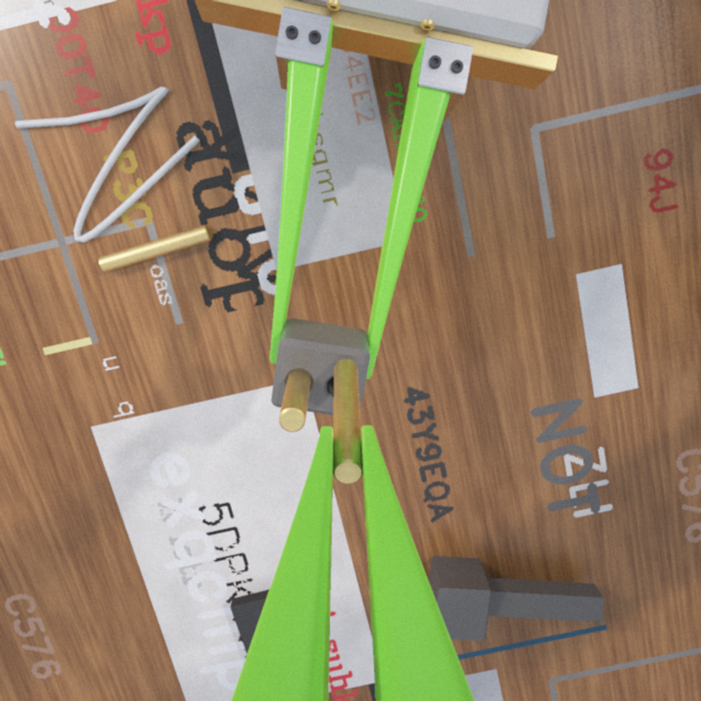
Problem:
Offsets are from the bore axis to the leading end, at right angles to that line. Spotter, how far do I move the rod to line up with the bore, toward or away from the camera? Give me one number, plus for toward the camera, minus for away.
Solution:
-8 mm

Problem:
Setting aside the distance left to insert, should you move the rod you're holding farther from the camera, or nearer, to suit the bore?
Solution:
Farther

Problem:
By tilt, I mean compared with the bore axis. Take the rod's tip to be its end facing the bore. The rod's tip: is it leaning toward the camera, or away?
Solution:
toward

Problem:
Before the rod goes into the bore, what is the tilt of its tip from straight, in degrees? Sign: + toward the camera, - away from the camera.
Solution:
+9°

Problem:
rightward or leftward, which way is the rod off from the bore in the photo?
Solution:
rightward

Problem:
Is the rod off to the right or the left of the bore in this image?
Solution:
The right

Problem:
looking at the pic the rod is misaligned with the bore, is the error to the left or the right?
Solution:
to the right
